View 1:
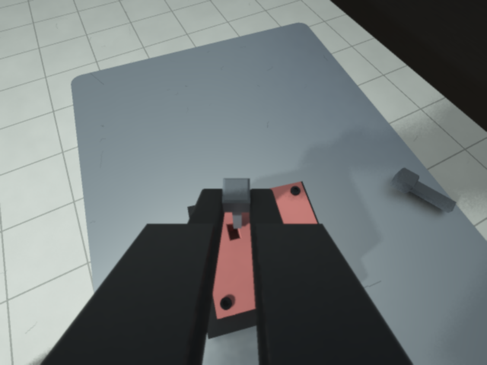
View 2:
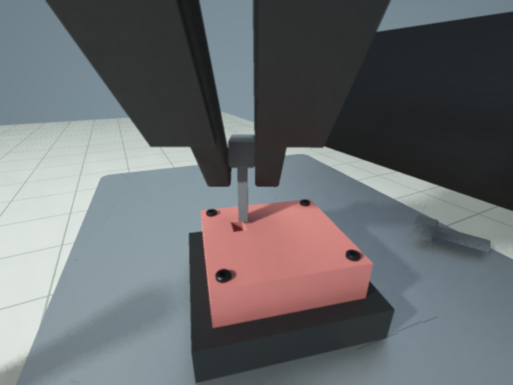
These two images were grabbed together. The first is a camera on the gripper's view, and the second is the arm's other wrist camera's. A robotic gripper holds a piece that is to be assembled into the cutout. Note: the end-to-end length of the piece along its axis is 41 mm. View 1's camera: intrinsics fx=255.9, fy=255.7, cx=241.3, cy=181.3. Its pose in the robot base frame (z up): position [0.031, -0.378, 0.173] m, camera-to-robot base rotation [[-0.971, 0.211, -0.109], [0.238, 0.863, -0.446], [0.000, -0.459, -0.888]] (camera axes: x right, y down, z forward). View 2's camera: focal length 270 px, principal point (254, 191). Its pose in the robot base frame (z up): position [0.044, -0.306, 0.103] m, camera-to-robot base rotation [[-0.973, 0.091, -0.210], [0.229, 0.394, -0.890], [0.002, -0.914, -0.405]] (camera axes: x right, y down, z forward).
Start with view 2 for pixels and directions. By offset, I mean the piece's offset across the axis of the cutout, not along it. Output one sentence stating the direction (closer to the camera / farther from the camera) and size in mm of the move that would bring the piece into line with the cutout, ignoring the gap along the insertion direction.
Move it 5 mm closer to the camera.
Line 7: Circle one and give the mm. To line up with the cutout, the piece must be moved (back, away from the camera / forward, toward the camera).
Forward, toward the camera, 5 mm
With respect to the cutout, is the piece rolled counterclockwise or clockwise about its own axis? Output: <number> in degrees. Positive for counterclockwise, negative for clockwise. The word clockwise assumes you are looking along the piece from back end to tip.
-14
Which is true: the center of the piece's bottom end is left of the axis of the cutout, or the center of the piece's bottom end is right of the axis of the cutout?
Right
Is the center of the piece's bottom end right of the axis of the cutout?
Yes
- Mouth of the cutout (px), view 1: (233, 230)
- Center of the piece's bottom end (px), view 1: (237, 221)
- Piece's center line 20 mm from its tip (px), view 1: (237, 208)
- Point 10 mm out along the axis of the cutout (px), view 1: (232, 225)
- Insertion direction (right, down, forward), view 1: [0.00, 0.46, 0.89]
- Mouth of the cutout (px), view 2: (238, 225)
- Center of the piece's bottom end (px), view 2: (243, 217)
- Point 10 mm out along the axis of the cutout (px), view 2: (237, 207)
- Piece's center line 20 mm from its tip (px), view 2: (242, 180)
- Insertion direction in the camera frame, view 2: [0.00, 0.91, 0.40]
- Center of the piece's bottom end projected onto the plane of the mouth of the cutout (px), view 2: (243, 220)
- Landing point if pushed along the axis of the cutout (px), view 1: (237, 222)
